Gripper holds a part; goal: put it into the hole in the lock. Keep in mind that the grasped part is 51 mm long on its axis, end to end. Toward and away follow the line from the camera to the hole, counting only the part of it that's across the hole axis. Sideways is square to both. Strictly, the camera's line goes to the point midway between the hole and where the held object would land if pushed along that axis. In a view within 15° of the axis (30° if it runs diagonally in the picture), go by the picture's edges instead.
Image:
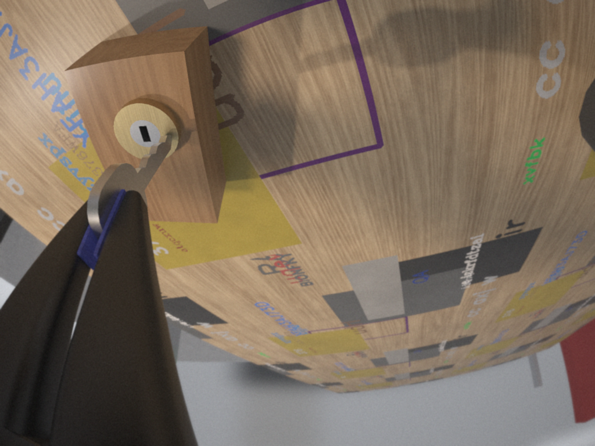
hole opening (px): [145, 133]
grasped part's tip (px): [168, 137]
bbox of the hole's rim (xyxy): [138, 125, 151, 141]
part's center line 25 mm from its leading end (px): [140, 177]
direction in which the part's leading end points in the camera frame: [0.04, -0.71, 0.70]

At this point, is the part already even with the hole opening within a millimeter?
yes
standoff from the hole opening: 0.3 mm
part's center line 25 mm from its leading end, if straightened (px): [146, 184]

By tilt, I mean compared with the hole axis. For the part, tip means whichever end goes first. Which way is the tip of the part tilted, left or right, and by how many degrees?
Right, 6 degrees

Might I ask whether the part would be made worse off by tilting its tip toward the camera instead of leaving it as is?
No

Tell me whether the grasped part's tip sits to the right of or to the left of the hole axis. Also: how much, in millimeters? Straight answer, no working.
right, 8.8 mm

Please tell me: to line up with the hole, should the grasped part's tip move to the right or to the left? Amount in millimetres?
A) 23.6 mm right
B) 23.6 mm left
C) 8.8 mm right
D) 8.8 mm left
D
